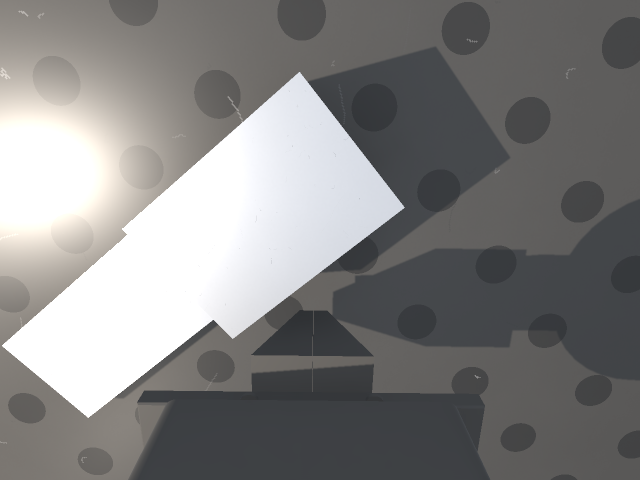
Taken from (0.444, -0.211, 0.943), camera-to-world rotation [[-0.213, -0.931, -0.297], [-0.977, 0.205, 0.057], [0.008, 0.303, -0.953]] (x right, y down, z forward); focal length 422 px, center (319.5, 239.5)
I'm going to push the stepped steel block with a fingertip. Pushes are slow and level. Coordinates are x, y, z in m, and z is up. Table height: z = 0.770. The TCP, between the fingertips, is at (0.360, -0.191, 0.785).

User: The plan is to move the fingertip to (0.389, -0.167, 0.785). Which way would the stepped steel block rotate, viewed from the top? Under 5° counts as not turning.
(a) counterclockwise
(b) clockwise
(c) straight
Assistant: b
